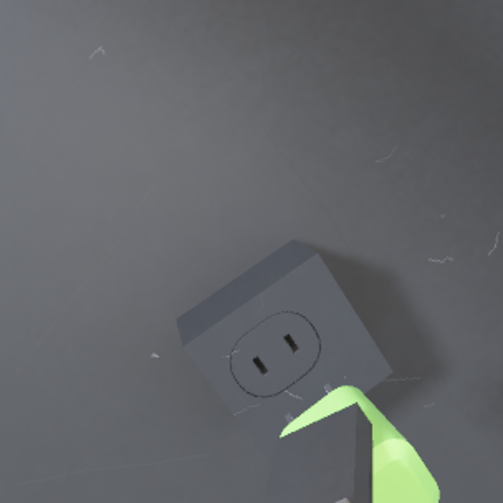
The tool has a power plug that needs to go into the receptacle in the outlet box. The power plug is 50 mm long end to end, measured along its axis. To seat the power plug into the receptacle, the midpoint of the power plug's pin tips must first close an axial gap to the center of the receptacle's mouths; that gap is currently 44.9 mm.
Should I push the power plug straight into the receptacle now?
Yes. It's lined up and straight, so push it straight in.
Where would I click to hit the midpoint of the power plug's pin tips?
(312, 407)
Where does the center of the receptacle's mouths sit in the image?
(276, 354)
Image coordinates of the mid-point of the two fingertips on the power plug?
(358, 478)
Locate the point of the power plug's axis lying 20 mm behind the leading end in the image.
(334, 441)
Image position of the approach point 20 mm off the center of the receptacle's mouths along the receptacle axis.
(290, 375)
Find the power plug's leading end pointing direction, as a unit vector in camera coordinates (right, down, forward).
[-0.34, -0.12, 0.93]
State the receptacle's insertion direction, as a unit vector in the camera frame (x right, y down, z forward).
[-0.34, -0.12, 0.93]
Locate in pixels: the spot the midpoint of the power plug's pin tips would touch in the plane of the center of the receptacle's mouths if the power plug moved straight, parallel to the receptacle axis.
(275, 354)
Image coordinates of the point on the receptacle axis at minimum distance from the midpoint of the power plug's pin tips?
(312, 407)
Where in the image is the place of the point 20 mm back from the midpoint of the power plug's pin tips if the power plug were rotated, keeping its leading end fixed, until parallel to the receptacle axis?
(334, 441)
